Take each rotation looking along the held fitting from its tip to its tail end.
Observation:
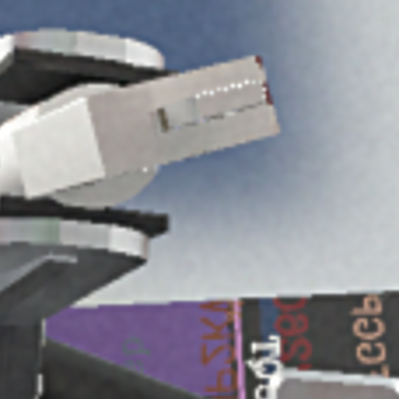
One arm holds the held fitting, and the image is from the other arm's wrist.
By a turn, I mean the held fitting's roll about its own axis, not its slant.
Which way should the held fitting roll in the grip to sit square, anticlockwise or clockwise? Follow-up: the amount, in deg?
clockwise, 21°
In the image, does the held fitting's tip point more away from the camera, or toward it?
toward
